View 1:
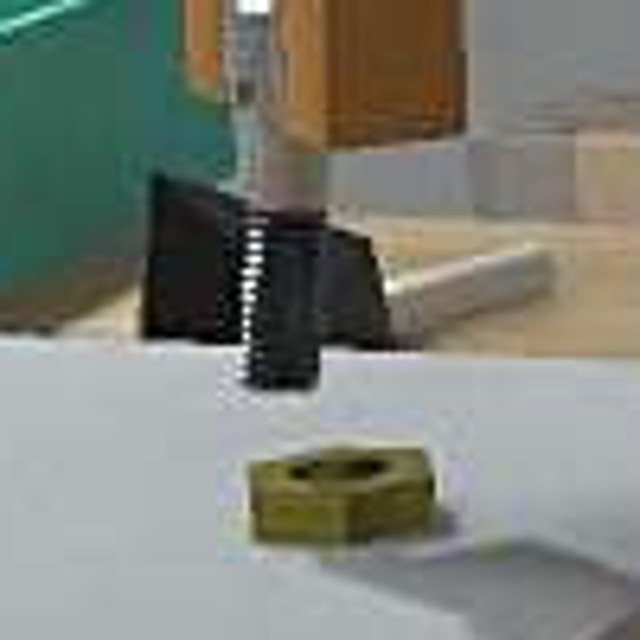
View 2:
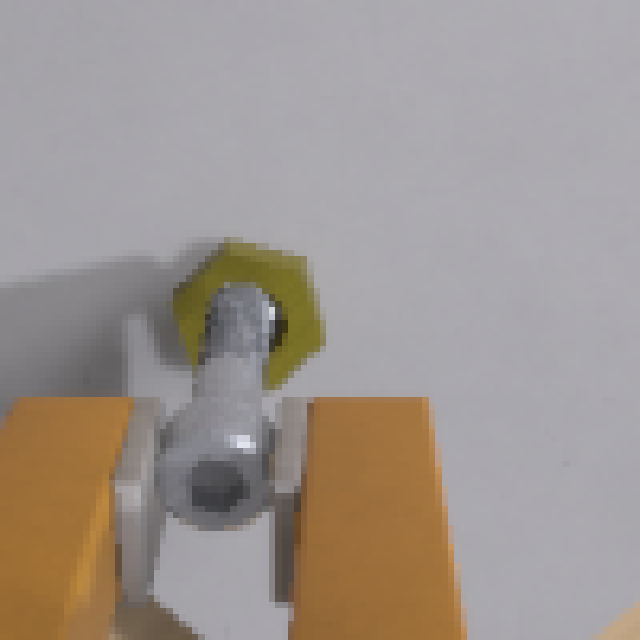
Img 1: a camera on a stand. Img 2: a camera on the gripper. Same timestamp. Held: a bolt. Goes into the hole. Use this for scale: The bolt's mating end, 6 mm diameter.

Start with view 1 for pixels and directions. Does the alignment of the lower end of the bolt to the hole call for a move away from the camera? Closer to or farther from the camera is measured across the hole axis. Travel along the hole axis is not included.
yes
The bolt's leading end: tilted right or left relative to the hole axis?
left
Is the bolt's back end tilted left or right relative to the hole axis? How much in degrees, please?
right, 5°
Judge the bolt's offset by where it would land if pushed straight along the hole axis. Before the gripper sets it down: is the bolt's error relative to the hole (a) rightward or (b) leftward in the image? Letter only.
b
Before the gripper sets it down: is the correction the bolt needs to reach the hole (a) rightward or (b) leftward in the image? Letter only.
a
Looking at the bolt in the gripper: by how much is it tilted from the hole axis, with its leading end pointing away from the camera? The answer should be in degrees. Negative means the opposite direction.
-2
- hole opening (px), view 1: (340, 469)
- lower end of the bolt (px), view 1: (280, 387)
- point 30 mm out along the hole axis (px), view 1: (324, 65)
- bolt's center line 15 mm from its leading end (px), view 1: (290, 182)
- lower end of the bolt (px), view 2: (240, 311)
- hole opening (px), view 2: (248, 324)
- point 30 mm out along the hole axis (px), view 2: (222, 474)
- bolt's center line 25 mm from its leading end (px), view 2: (218, 461)
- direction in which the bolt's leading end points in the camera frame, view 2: [0.00, -0.47, 0.88]
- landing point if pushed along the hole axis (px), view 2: (245, 282)
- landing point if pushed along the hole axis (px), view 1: (283, 479)
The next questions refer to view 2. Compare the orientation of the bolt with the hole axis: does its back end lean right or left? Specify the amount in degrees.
right, 1°
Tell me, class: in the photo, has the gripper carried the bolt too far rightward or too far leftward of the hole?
It has carried it too far leftward.
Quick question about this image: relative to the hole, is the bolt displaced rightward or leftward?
It's displaced leftward.
